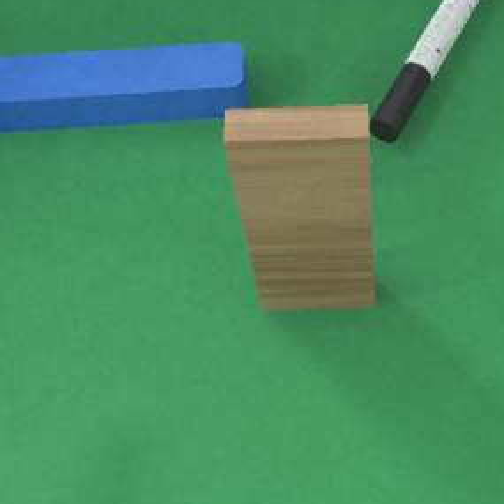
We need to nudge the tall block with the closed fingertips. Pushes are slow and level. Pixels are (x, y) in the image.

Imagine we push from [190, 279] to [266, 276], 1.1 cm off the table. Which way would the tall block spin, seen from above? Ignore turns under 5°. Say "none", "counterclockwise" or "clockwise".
none
